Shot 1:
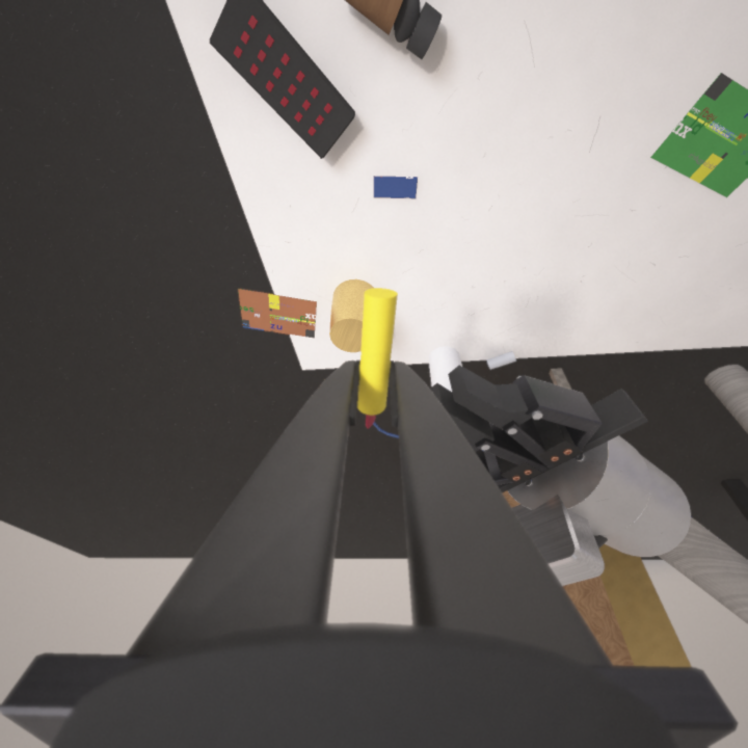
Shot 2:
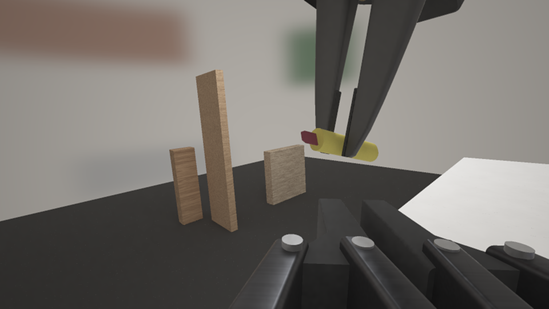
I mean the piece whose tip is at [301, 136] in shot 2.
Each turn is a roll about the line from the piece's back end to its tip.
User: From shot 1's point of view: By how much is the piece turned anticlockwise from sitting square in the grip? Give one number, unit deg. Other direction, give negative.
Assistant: -28
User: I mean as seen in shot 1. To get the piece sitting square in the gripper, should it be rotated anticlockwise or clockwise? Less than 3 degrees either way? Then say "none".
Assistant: Anticlockwise
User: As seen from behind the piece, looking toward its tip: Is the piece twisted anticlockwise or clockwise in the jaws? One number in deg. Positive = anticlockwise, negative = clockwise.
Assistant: -28
